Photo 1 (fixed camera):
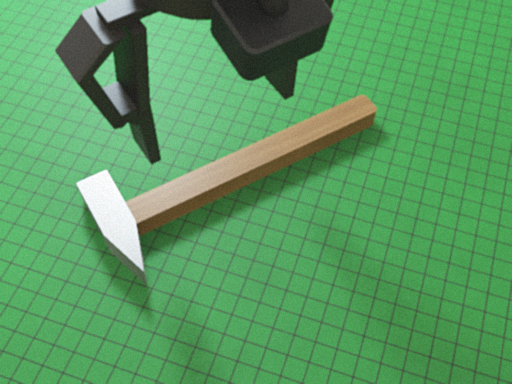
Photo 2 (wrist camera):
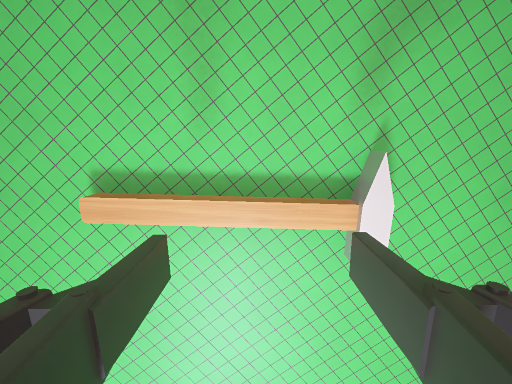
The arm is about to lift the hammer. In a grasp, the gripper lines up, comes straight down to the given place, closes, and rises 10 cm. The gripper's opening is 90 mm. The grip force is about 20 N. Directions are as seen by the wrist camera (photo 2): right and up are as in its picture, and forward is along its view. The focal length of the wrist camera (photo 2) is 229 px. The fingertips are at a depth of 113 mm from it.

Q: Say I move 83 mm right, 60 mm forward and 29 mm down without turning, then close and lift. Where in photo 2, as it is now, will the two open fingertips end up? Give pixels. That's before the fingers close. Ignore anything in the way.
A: [308, 273] and [427, 271]

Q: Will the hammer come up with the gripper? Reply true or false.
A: true

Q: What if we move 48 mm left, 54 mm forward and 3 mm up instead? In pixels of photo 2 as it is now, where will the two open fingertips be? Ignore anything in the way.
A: [132, 231] and [254, 230]
